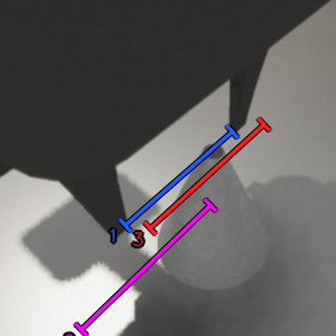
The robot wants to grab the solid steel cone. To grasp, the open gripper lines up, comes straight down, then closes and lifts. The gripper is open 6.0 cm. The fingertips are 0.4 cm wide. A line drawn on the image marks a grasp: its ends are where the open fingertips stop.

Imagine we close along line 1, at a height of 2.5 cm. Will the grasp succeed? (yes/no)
no
